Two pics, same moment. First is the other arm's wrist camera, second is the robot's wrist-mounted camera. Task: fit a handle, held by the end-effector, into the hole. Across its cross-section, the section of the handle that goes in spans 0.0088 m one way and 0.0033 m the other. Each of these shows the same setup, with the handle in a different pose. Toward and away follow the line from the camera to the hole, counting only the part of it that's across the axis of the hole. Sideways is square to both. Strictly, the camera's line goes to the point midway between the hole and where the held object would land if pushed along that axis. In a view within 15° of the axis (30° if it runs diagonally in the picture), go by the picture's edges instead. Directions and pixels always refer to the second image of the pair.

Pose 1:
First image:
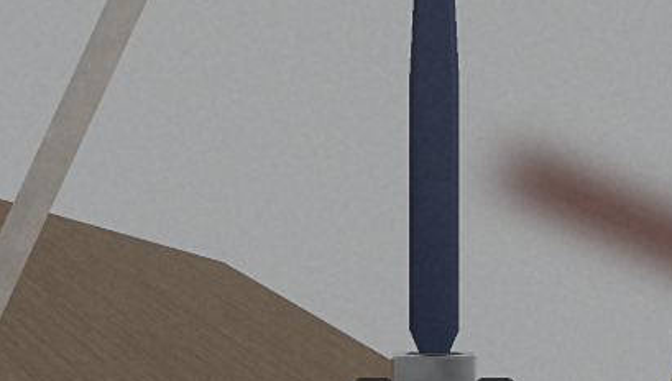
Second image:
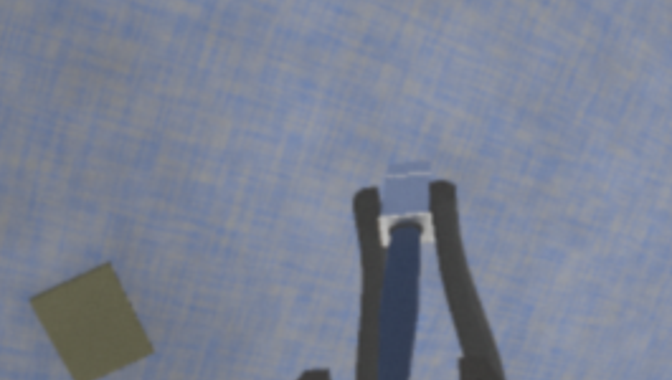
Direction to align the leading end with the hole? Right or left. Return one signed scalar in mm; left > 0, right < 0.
0.0
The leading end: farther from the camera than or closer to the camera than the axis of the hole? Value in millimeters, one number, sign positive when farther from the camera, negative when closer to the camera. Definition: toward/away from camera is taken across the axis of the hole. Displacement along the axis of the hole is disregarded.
0.0
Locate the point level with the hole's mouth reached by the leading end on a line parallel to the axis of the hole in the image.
(405, 230)
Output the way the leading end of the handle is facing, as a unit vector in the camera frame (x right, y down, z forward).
[-0.01, -0.37, 0.93]
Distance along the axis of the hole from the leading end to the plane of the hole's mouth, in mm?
0.2 mm

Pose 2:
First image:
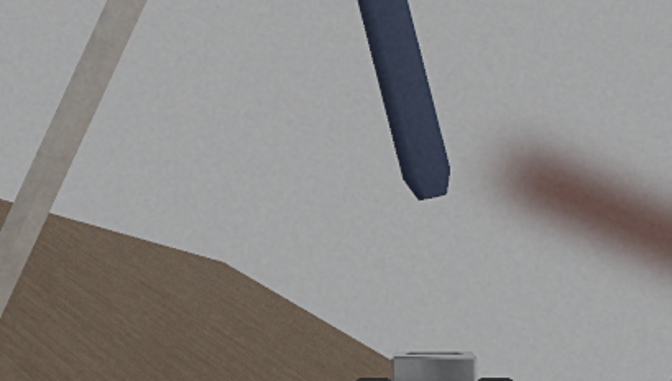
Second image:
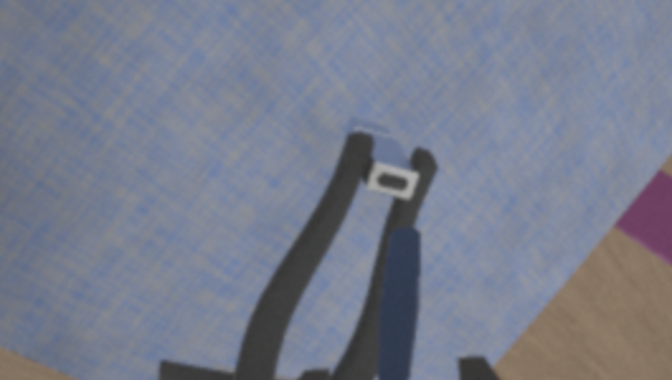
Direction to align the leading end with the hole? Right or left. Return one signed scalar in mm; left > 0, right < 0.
-3.3
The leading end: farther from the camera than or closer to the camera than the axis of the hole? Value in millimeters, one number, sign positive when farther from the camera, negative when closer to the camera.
3.0
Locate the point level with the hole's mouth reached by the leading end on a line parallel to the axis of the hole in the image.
(387, 194)
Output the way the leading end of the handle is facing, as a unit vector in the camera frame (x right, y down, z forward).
[-0.01, -0.37, 0.93]
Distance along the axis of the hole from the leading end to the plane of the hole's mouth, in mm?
26.5 mm

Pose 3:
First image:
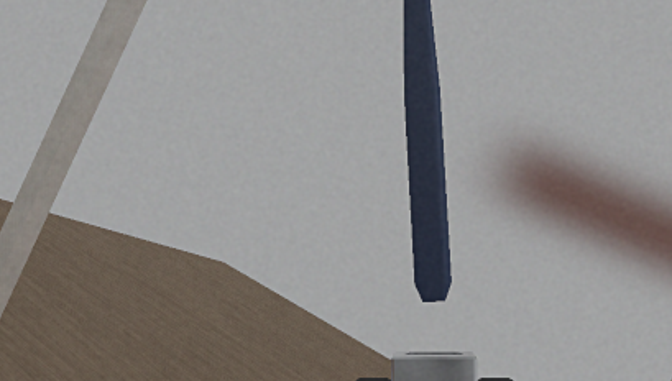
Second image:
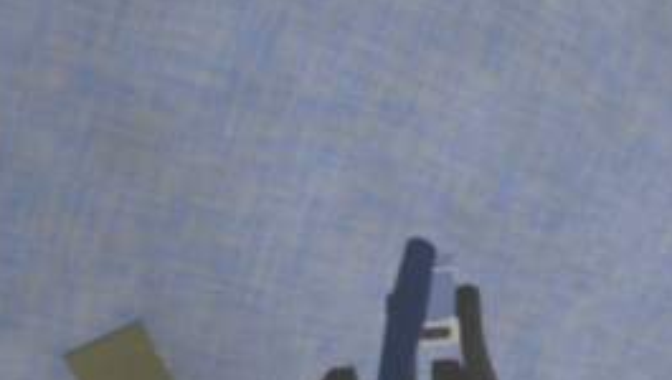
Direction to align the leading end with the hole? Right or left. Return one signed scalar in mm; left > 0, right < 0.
-3.7
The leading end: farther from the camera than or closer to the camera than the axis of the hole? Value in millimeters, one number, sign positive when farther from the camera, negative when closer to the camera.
-33.3
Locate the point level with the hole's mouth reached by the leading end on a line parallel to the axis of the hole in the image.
(422, 231)
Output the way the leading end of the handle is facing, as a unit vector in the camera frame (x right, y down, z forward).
[0.05, -0.33, 0.94]
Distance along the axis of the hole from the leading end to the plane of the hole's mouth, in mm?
8.0 mm

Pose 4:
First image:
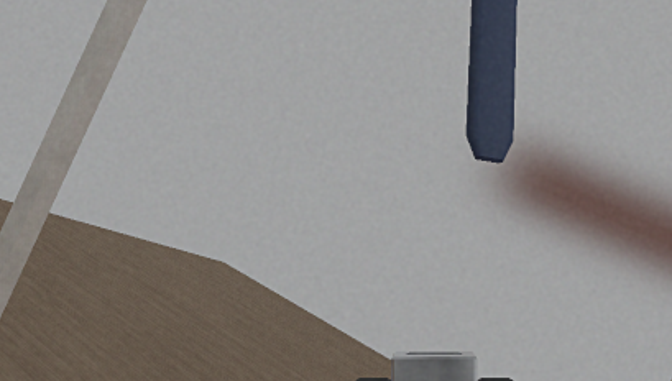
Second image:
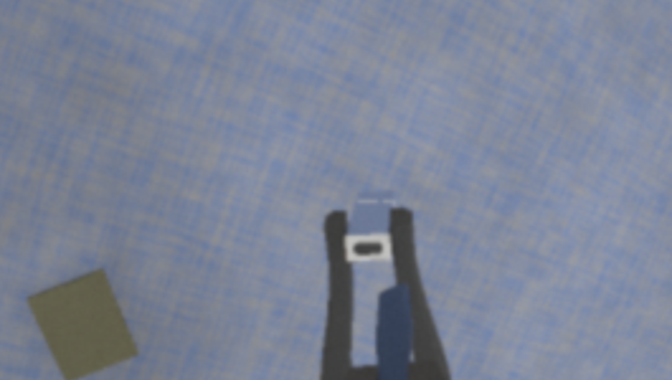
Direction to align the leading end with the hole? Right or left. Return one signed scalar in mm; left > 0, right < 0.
9.4
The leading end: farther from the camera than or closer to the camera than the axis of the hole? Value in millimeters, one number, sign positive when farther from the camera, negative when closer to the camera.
-1.7
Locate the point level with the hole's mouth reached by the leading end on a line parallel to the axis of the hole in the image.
(397, 247)
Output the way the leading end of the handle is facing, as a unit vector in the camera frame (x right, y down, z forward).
[-0.06, -0.14, 0.99]
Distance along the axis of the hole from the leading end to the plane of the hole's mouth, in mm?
33.6 mm

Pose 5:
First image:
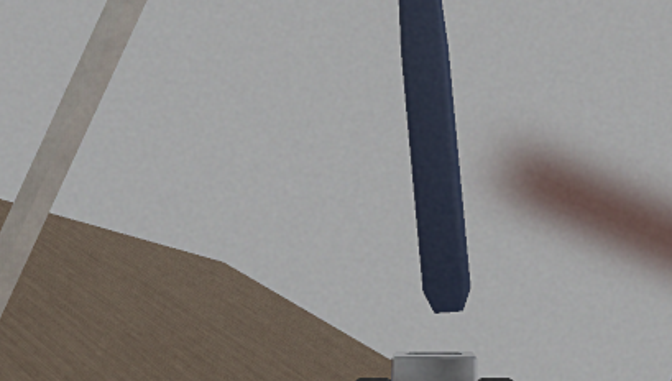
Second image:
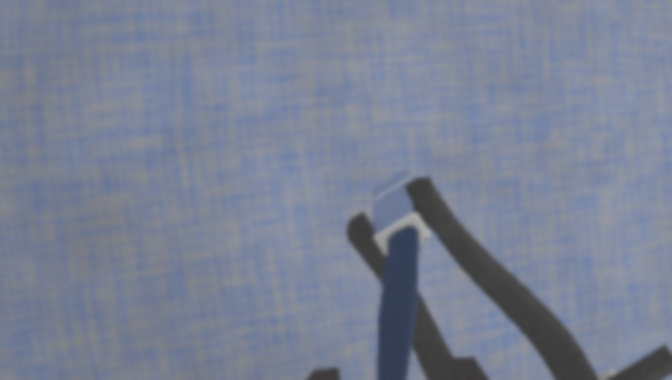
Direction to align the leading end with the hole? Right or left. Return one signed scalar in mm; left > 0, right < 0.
0.9
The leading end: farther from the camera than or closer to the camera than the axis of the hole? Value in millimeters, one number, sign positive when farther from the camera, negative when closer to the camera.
-4.3
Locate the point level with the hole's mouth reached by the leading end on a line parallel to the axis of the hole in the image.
(403, 222)
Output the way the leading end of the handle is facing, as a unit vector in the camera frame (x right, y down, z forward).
[-0.01, -0.37, 0.93]
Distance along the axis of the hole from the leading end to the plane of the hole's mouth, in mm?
7.0 mm

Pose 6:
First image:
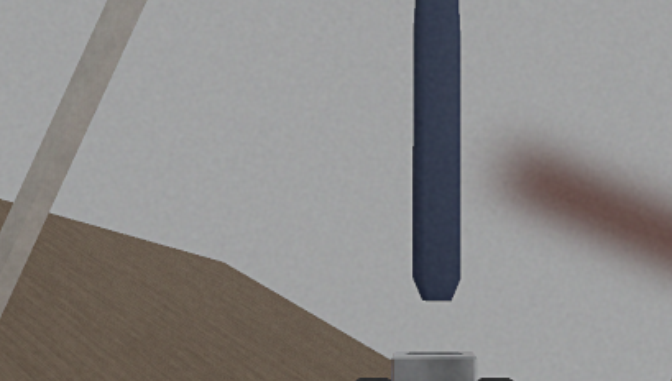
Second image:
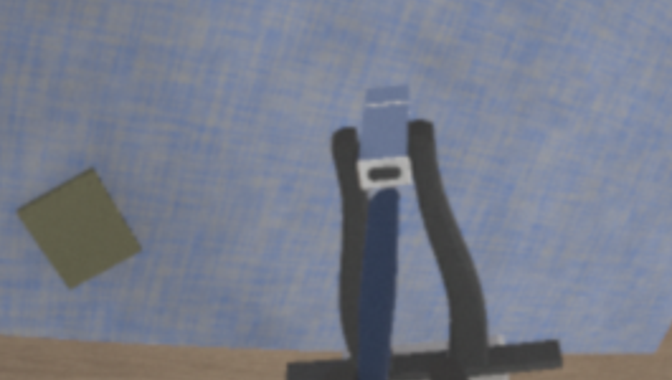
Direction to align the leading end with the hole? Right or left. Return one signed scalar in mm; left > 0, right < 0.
0.5
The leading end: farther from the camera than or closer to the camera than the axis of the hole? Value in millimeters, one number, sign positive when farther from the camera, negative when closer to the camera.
0.1
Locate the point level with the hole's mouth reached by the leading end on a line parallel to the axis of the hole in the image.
(386, 174)
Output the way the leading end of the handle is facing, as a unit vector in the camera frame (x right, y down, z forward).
[-0.03, -0.52, 0.85]
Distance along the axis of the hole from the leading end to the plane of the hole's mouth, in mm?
9.1 mm
